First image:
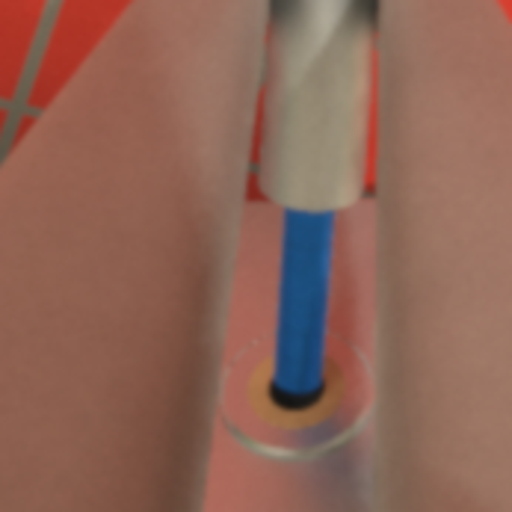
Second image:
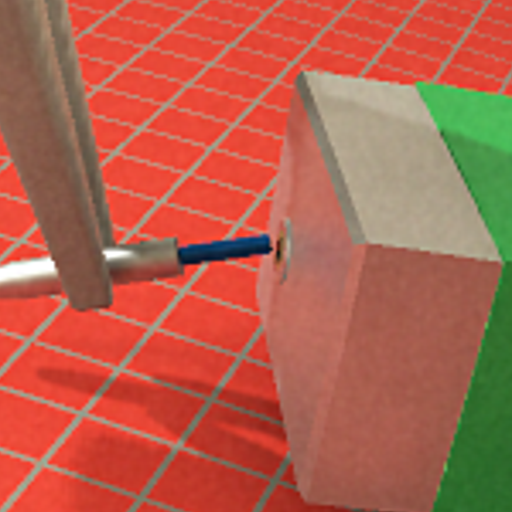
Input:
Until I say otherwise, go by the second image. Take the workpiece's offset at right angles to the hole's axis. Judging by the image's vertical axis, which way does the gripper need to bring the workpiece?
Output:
Down
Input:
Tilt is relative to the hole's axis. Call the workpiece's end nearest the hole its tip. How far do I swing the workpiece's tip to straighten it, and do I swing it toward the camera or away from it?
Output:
16°, away from the camera
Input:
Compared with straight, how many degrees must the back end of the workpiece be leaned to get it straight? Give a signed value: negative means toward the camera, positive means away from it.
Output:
-16°
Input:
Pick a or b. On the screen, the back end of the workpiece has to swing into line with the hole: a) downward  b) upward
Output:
b
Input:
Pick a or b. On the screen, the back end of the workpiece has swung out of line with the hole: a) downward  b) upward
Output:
a
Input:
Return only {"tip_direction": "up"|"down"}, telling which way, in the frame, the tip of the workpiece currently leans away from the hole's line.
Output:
{"tip_direction": "up"}
